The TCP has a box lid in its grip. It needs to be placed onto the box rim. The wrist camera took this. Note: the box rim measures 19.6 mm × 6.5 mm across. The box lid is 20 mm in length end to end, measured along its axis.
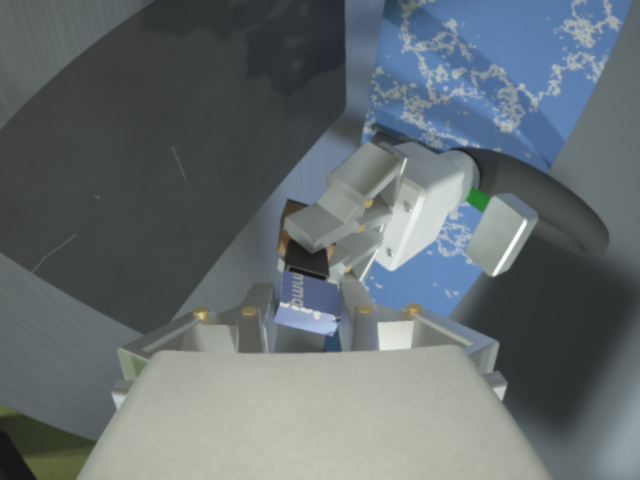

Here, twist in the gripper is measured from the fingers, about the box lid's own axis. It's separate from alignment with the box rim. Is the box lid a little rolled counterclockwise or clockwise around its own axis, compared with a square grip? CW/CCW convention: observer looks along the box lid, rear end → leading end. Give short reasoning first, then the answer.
Across its leading end, its midline runs from (279, 279) to (333, 293)
Square in the fingers, that would run from (278, 286) to (335, 285)
So it's rolled about 20° clockwise
Answer: clockwise
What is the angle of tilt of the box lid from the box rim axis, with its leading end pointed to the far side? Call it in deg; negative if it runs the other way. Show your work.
If it were straight, the box lid would be seen about 37° from end-on
It's seen about 37° from end-on
Its rear end leans 37 - 37 = 0°
Answer: 0
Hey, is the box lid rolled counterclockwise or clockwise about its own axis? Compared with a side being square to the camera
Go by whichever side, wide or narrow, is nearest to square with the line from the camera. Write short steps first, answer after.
Across its leading end, its midline runs from (279, 279) to (333, 293)
Square to the camera, that would run from (278, 286) to (335, 285)
So it's rolled about 20° clockwise
Answer: clockwise
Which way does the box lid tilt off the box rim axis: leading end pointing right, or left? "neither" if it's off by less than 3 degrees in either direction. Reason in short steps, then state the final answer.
Leading end at (306, 286)
20 mm back along its center line: (307, 319)
If it were straight, that would be at (307, 319)
The difference has a component of 0.1 px right
At about 2.76 px/mm, that's 0.1 / 2.76 = 0.0 mm
Its rear end leans asin(0.0 / 20) = 0° that way
Answer: neither
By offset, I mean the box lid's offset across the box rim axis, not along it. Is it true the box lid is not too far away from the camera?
Yes
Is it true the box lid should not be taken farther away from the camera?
No
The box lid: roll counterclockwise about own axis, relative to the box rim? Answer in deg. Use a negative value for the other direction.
0
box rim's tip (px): (306, 276)
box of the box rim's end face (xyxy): [283, 264, 329, 287]
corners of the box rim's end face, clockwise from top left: (287, 264), (329, 276), (324, 287), (283, 276)
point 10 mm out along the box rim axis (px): (307, 290)
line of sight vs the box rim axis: 36 degrees
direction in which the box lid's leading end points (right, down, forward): [-0.04, -0.50, 0.87]
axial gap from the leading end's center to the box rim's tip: 12.7 mm
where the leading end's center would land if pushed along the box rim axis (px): (306, 268)
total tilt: 0 degrees
